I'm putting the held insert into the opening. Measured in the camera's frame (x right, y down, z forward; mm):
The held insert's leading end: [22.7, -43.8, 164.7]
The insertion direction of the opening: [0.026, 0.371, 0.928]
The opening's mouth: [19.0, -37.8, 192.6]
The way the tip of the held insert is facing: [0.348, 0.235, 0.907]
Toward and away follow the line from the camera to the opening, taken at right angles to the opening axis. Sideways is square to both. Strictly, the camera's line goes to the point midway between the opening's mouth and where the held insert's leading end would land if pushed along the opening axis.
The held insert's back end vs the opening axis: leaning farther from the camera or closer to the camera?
Closer
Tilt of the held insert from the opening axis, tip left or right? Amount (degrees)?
Right, 17.5°
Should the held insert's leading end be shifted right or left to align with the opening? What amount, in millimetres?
Left, 5.2 mm
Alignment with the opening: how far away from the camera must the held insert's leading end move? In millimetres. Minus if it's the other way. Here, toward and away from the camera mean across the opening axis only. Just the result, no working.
4.1
